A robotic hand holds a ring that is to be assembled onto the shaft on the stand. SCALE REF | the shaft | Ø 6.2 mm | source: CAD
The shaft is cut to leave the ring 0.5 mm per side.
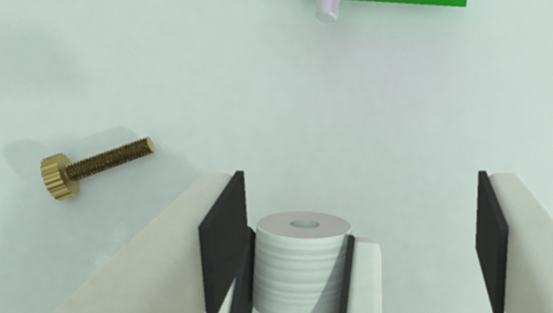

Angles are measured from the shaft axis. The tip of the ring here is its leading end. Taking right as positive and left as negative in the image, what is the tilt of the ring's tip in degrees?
-5°
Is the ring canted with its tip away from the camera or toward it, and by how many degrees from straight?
Tip toward the camera, 30°
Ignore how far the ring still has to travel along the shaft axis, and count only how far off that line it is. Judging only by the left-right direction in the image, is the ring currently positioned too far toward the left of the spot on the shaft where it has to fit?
No
